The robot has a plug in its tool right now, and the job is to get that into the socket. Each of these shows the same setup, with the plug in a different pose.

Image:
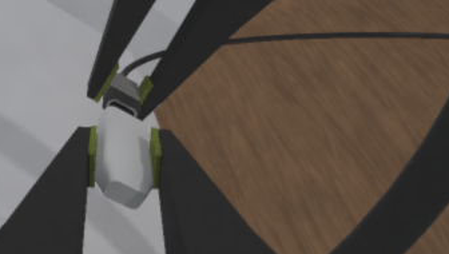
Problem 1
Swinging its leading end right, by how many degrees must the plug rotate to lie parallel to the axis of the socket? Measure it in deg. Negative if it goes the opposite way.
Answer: 0.0
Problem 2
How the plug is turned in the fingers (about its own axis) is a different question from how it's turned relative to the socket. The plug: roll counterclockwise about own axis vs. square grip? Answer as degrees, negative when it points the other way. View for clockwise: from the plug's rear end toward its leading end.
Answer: -28.2
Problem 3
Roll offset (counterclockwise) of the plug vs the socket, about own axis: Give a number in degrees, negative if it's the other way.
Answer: 0.0
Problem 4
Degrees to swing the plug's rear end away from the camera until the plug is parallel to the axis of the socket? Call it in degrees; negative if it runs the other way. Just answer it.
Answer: 0.0
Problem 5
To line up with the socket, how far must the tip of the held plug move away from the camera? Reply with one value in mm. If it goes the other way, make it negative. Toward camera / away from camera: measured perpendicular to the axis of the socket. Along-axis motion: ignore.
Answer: -0.2
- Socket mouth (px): (121, 110)
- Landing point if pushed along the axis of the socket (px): (121, 110)

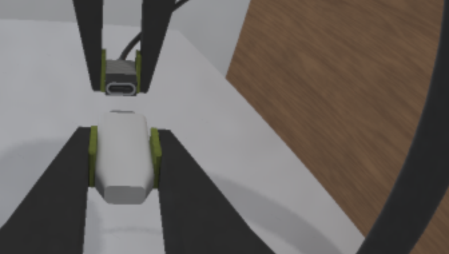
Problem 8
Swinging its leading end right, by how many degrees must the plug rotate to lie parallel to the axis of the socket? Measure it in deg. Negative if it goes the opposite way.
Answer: 0.0
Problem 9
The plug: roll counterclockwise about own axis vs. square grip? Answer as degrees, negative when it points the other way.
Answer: 0.0
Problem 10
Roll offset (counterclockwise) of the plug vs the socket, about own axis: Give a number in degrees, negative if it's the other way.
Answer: 0.0
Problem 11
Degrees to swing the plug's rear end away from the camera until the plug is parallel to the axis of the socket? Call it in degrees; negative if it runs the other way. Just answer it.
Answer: 0.0
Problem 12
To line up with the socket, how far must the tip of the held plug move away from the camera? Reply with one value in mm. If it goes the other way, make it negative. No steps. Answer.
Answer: 0.0
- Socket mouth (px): (121, 88)
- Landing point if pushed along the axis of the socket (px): (121, 88)

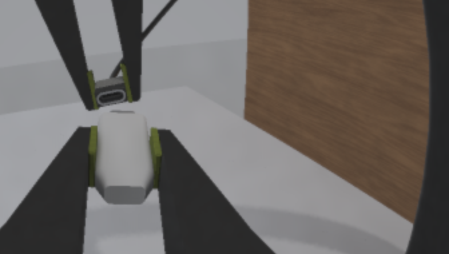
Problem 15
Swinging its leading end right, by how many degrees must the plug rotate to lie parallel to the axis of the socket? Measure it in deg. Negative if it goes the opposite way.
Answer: -1.3
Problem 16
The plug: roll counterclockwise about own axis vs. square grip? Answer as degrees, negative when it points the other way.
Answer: 0.0
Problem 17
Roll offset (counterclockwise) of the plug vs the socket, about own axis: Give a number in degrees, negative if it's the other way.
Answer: -13.5
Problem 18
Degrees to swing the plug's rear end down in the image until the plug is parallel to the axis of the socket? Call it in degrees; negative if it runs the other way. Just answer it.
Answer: -11.0
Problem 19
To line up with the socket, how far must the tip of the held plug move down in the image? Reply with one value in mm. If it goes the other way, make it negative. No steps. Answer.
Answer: -0.6
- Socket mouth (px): (111, 97)
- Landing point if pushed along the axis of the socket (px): (119, 98)

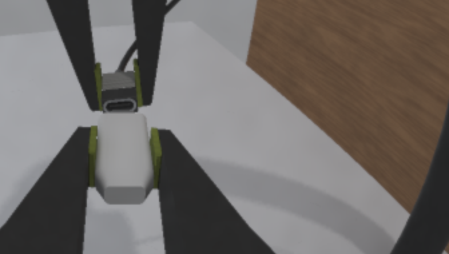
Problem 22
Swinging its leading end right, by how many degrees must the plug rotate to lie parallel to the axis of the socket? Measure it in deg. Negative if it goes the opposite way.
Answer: 0.0
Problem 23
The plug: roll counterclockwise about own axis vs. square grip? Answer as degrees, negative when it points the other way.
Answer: 1.9
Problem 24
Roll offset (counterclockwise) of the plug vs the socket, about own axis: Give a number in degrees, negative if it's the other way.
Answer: -6.5
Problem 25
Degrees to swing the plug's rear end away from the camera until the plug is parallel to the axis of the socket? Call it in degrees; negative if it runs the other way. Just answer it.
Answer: 0.0
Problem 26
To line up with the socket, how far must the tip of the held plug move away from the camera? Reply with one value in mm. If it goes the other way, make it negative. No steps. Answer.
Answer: -1.4
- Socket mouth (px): (119, 106)
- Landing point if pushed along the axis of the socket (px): (121, 110)

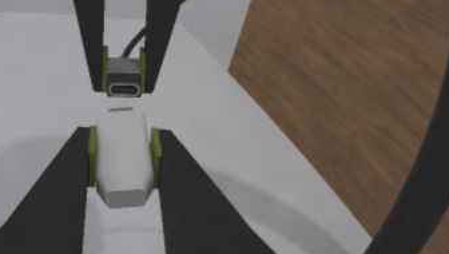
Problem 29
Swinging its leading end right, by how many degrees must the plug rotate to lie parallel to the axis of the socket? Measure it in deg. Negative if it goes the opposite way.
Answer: 0.8
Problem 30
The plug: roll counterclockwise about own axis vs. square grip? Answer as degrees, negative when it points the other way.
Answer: 6.9
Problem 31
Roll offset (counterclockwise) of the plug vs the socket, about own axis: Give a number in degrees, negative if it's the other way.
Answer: 6.9
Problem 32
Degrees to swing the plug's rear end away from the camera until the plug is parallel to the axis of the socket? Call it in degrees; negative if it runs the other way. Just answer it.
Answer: -1.8
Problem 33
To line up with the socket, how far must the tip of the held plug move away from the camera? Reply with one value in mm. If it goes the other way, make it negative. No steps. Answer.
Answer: -3.2
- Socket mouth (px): (124, 89)
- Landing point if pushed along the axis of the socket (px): (120, 98)

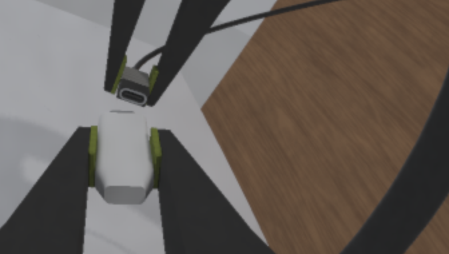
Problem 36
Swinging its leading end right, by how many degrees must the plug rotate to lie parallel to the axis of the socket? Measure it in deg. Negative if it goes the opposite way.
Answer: 2.8
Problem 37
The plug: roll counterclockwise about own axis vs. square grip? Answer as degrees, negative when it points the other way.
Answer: 0.0
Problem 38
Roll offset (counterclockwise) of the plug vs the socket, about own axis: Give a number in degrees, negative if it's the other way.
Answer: 17.2
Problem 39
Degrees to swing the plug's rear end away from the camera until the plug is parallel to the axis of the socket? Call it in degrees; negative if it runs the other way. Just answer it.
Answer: -0.8
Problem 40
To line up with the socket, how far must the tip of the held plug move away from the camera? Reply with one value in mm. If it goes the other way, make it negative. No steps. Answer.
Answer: 5.1
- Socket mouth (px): (133, 96)
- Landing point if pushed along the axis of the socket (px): (124, 83)

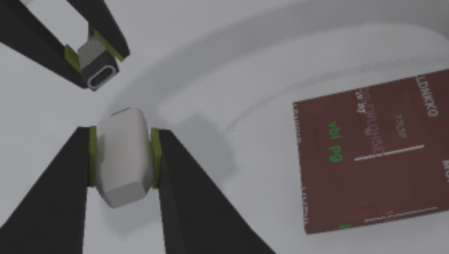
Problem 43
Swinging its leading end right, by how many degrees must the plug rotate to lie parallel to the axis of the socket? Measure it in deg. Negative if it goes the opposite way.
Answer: -6.1
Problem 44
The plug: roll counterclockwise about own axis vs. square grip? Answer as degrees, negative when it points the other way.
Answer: 25.9
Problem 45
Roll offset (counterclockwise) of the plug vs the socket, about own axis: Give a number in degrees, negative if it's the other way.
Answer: -16.3
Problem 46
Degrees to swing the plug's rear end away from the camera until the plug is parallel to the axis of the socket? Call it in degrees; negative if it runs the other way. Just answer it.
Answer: 11.3
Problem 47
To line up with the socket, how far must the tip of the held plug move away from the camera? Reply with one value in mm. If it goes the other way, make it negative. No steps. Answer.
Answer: -8.0
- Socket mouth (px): (101, 77)
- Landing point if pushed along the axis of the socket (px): (116, 94)

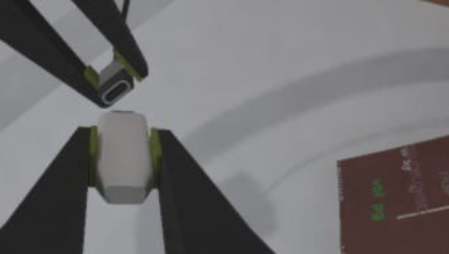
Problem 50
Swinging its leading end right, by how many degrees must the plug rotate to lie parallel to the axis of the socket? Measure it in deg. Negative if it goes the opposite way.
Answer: 0.0
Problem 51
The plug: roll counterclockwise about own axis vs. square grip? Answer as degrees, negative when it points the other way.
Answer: 0.0
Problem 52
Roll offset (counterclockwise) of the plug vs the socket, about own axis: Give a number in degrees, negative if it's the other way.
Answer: -42.6
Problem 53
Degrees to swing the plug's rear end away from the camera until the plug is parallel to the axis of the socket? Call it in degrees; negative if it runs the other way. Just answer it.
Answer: 0.0
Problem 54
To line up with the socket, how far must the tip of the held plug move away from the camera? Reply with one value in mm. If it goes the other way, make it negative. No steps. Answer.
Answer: -3.6
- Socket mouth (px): (116, 92)
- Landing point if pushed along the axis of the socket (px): (121, 102)
